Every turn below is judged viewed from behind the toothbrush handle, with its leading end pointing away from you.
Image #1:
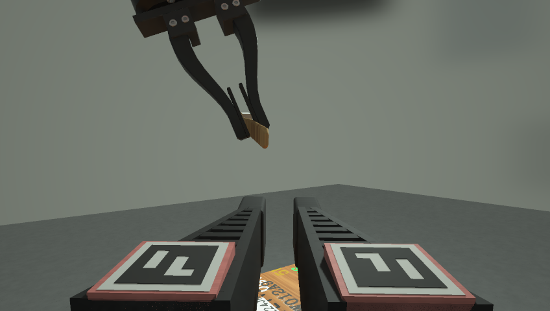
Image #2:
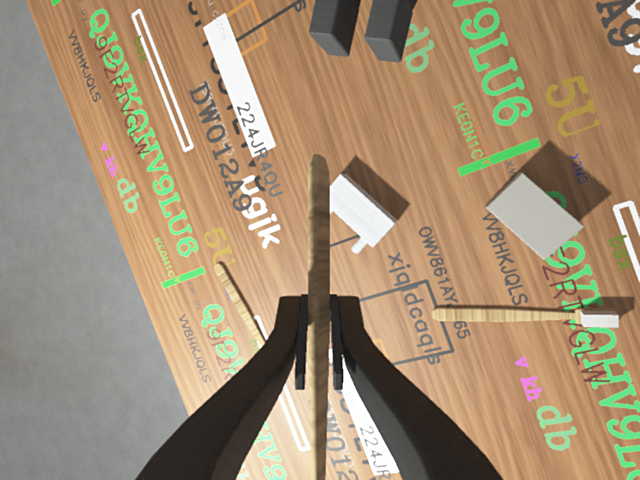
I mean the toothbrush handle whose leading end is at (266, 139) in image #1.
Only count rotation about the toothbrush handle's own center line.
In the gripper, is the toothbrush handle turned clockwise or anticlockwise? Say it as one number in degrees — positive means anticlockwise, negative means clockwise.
21
